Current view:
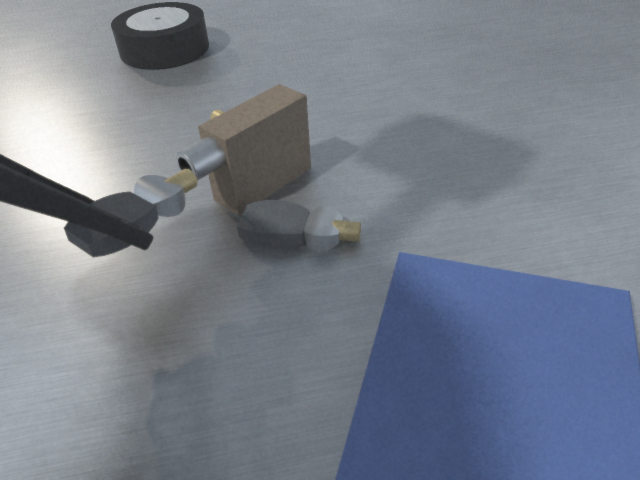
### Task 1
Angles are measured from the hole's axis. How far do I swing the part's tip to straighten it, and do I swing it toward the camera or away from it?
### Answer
5°, toward the camera
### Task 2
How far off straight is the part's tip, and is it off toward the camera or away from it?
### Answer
5°, away from the camera
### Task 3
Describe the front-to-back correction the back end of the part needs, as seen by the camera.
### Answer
Leaning away from the camera
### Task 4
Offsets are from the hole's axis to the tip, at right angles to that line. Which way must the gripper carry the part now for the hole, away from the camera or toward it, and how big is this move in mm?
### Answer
Away from the camera, 5 mm.
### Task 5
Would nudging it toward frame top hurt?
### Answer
No
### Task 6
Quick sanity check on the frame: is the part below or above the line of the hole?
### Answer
Below
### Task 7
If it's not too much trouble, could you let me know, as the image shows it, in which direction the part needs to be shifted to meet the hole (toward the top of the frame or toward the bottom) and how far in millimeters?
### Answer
Toward the top of the frame, 4 mm
